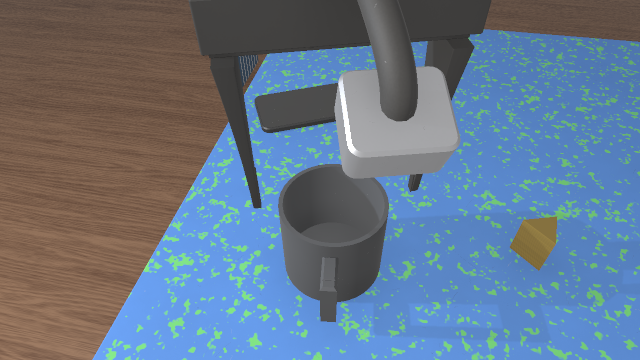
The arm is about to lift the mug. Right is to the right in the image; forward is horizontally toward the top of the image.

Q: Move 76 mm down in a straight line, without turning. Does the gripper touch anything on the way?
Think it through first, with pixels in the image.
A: Path of the gripper's tip: [336, 196] to [334, 258]
Height above the table: 109 mm to 33 mm
Nothing is in the way.
Answer: No.
